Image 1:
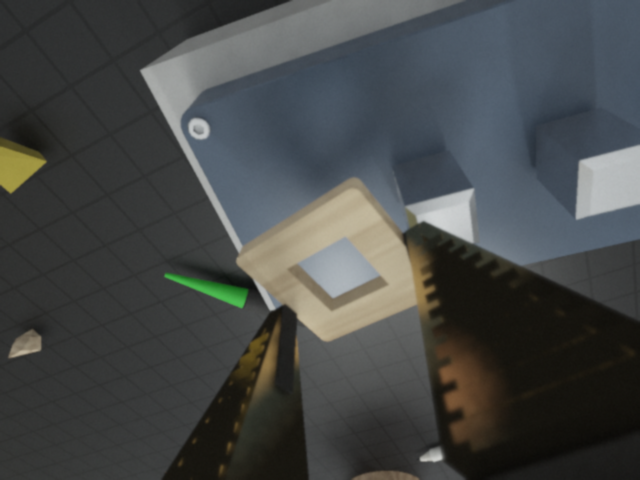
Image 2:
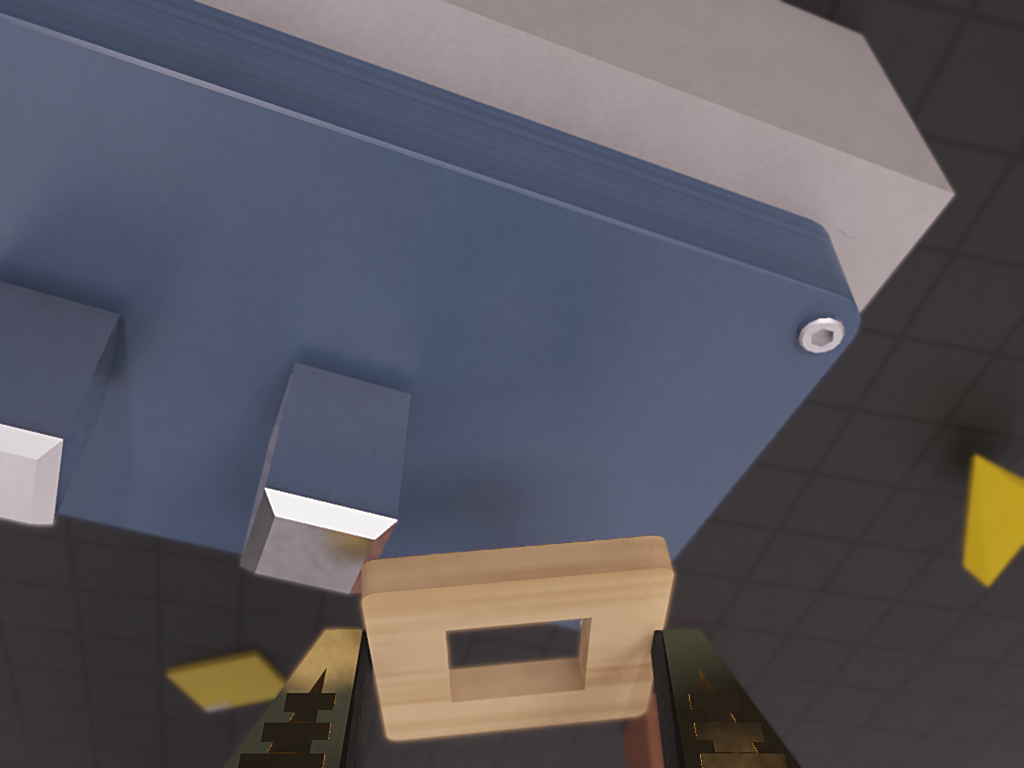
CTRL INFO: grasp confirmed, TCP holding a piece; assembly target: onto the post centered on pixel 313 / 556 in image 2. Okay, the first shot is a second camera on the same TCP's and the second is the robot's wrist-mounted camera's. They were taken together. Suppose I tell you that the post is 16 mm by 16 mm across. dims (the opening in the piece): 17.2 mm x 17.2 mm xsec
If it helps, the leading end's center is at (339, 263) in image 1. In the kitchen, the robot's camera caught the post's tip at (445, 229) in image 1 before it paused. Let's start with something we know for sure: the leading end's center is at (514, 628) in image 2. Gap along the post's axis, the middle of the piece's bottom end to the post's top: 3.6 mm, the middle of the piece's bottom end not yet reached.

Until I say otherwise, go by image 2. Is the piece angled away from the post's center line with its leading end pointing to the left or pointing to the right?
Left

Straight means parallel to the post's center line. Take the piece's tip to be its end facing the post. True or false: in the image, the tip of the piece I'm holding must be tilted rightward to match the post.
True

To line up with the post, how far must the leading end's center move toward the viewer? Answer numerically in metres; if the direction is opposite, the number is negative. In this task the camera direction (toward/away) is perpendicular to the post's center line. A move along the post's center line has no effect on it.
0.007

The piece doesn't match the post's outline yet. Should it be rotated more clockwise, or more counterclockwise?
It should be rotated more clockwise.

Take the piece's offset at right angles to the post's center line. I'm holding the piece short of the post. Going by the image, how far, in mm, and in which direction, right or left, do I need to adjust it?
25 mm, left

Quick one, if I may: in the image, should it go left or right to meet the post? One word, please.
left

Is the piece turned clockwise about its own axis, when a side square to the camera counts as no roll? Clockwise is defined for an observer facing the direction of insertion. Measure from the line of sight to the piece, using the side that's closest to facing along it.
Yes

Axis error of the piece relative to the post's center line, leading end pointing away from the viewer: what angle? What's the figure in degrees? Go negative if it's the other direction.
-1
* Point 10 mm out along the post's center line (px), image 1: (457, 255)
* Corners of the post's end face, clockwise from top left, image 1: (416, 215), (468, 202), (473, 243), (424, 254)
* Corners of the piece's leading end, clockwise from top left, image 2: (359, 558), (666, 532), (639, 684), (386, 708)
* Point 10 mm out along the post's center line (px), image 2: (300, 627)
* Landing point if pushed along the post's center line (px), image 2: (514, 604)
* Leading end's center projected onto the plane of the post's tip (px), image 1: (338, 254)
